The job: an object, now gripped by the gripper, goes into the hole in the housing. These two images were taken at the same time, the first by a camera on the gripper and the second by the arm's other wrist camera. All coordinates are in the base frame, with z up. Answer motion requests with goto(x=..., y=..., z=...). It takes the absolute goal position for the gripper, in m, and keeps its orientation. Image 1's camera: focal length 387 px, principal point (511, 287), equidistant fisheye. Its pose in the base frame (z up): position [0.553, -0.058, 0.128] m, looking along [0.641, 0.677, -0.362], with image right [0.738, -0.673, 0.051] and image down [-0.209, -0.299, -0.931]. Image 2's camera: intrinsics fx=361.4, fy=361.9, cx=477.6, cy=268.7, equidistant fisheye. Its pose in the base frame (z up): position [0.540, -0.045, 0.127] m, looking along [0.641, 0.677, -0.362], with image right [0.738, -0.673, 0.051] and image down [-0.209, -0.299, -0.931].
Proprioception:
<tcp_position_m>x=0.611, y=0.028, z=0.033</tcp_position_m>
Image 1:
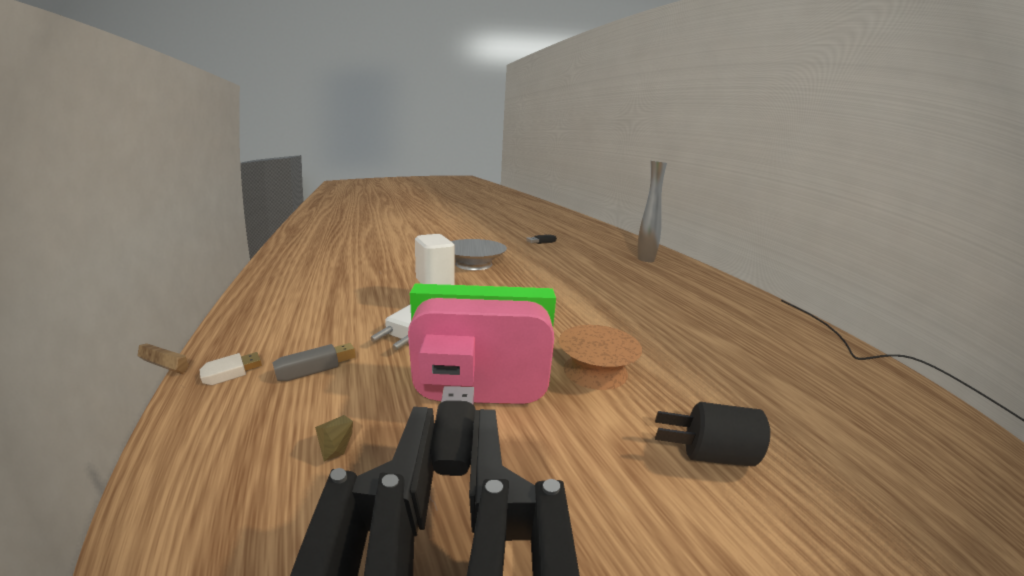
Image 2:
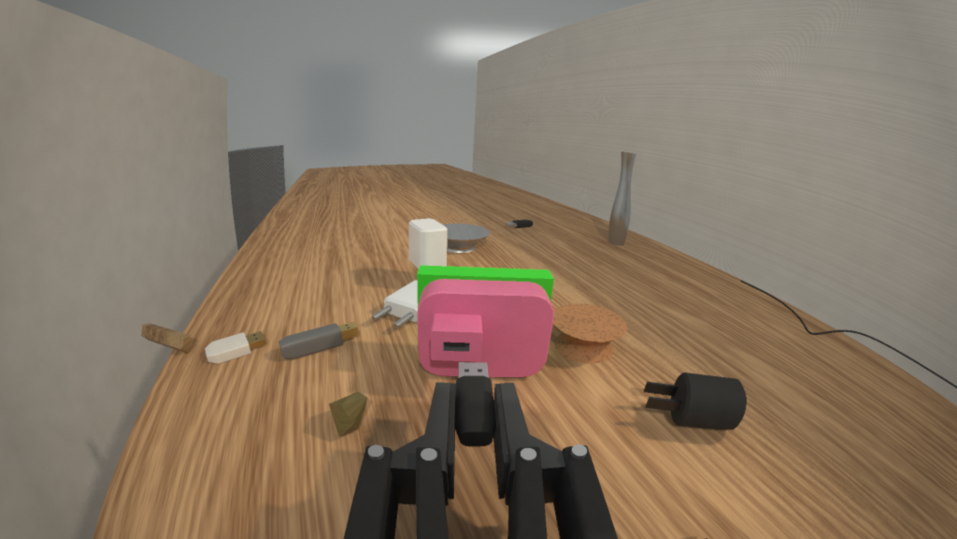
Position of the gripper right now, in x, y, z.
x=0.611, y=0.028, z=0.033

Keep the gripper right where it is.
goto(x=0.611, y=0.028, z=0.033)
